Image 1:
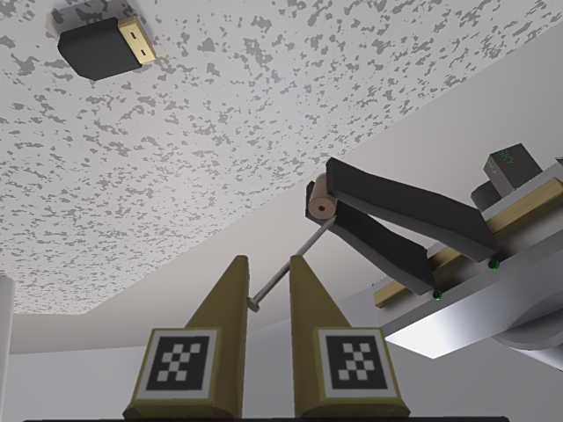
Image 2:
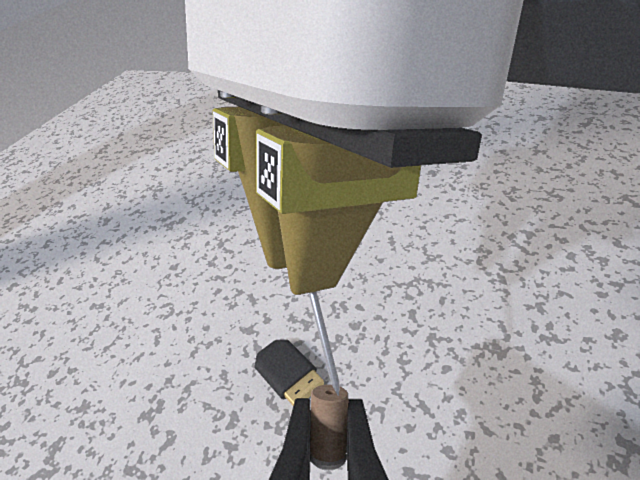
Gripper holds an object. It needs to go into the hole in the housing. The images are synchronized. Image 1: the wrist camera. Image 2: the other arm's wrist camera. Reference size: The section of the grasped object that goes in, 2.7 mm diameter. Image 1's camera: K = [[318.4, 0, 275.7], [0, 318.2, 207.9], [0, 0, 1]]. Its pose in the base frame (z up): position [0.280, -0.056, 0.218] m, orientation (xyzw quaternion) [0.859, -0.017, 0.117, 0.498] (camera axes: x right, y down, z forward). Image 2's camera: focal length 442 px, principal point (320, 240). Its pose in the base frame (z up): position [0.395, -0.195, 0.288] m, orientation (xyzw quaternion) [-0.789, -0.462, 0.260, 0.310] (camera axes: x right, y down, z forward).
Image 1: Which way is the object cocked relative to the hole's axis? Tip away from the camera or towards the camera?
Towards
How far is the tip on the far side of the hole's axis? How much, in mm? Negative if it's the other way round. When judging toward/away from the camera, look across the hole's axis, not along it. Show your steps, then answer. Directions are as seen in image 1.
Image 1: tip at (336, 215), hole at (321, 208)
Image 2: tip at (338, 395), hole at (329, 392)
Let g be the gap along the axis, d the offset away from image 1's camera, and s the offset to the right in image 1
s ≈ 6.7 mm
In image 1 it looks 1.4 mm out along the axis: 0.58 g + 0.81 d - 0.03 s = 1.4
In image 2 it looks -0.9 mm out along the axis: 0.9 g - 0.21 d - 0.39 s = -0.9
Solving: g = 2.0 mm, d = 0.5 mm
So: 0.5
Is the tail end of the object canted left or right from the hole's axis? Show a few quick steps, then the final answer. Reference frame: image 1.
Tip at (336, 215)
50 mm back along its center line: (262, 293)
If it were straight, that would be at (320, 309)
The difference has a component of 61.1 px left
At about 3.08 px/mm, that's 61.1 / 3.08 = 19.8 mm
Its tail end leans asin(19.8 / 50) = 23° that way, so its tip points right
So: Left
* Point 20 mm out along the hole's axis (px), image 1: (314, 237)
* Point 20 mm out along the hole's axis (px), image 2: (331, 332)
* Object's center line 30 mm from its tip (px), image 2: (314, 300)
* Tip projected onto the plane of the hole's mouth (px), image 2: (338, 402)
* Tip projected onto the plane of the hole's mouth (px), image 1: (336, 212)
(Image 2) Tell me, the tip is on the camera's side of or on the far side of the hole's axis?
Camera's side
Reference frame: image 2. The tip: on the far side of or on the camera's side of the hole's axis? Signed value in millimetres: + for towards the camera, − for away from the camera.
6.1
